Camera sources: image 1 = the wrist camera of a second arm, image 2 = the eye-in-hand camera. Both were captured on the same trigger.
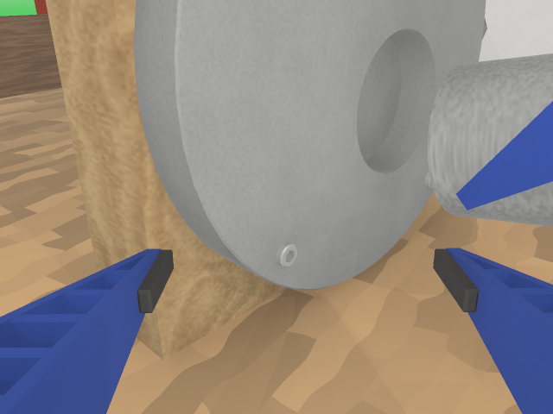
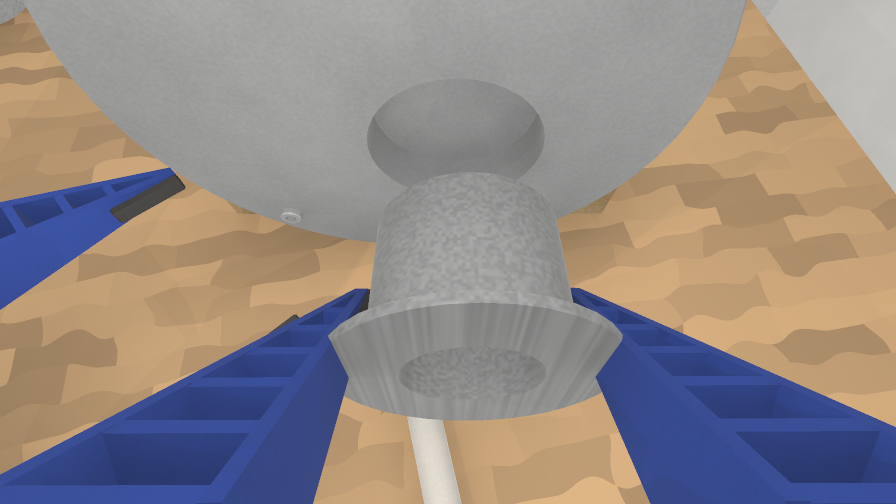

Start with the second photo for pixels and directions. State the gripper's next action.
Tilt the held bushing's rear end 11° away from the viewer, pivoting on its leading end. Shift the held bushing 2.2 mm to the left and 7.5 mm toward the viewer. Then slide it straight in.
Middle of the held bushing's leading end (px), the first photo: (465, 141)
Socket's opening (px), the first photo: (399, 104)
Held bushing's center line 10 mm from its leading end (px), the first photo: (503, 141)
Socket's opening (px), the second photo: (455, 148)
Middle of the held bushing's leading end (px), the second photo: (466, 237)
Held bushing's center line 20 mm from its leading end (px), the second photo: (469, 317)
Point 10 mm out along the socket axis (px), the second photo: (456, 184)
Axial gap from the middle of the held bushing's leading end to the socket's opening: 19.3 mm
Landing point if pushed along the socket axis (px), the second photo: (465, 167)
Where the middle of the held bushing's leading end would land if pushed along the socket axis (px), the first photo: (401, 128)

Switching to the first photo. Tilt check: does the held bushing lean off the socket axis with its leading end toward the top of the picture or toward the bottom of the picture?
Down

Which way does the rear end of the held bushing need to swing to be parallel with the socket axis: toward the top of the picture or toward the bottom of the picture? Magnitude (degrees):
Down, 11°
